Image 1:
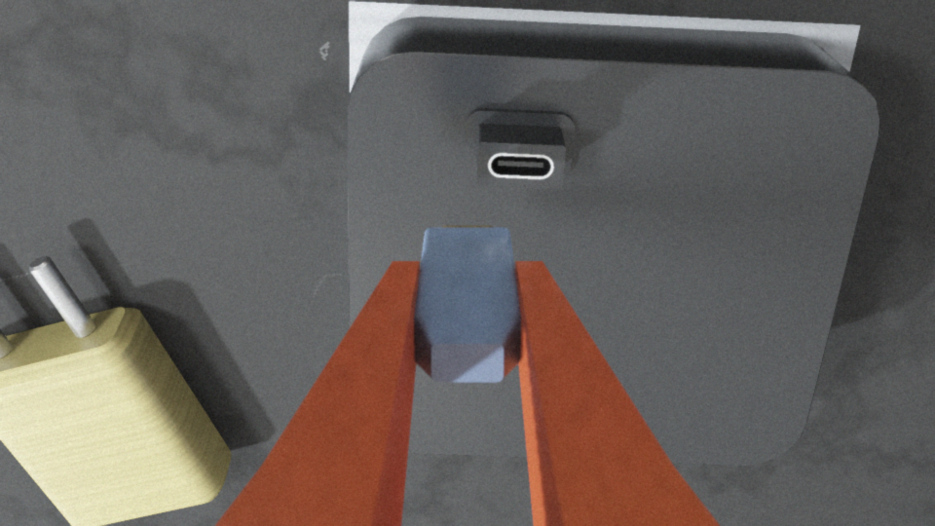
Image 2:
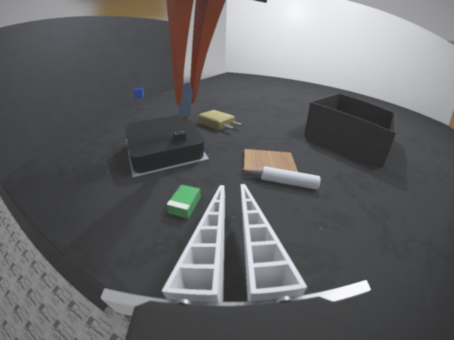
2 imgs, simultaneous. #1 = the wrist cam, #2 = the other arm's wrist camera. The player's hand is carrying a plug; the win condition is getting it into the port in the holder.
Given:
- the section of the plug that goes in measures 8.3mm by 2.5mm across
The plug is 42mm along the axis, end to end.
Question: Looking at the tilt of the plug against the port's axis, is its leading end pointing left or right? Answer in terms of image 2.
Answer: Left
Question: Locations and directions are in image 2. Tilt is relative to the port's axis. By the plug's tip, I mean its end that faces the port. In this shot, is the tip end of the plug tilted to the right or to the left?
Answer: It's tilted to the left.
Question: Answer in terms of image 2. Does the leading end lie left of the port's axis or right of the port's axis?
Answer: Right
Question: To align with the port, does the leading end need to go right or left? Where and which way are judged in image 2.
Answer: Left
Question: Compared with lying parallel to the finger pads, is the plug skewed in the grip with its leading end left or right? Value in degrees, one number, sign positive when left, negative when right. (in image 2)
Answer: 0
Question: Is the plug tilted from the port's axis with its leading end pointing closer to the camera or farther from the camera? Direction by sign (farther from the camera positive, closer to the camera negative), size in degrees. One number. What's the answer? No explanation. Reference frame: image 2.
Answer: 8
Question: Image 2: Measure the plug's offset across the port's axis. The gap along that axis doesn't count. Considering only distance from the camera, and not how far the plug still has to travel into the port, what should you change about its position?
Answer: Move it closer to the camera
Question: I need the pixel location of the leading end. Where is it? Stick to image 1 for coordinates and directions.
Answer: [467, 233]
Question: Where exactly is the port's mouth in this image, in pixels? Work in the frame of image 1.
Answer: [520, 166]
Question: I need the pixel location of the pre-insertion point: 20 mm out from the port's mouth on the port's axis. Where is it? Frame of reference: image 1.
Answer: [527, 225]
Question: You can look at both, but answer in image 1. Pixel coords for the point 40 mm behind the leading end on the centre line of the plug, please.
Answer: [467, 354]
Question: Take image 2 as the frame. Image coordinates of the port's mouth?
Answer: [179, 132]
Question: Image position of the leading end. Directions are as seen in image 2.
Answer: [184, 119]
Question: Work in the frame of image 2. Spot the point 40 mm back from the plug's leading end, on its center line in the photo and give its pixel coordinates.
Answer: [186, 85]
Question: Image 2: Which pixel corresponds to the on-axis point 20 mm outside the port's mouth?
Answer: [179, 115]
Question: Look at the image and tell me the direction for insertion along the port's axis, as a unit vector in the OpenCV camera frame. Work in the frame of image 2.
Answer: [-0.09, 0.77, 0.63]
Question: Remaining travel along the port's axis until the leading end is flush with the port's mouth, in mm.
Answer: 10.6 mm
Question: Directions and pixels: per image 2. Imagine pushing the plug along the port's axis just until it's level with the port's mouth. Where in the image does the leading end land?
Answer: [184, 128]
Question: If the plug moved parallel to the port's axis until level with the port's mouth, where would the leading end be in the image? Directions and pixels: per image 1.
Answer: [467, 202]
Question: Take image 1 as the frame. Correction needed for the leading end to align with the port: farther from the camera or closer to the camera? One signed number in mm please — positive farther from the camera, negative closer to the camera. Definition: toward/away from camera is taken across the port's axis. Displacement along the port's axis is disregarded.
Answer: -5.3
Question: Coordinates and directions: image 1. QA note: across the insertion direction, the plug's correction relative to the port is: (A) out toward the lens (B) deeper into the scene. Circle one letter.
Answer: A
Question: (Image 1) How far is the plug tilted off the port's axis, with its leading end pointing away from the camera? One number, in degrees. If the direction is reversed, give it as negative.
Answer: 8
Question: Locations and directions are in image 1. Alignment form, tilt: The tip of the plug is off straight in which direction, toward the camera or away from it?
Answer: The tip is off straight by 8° away from the camera.
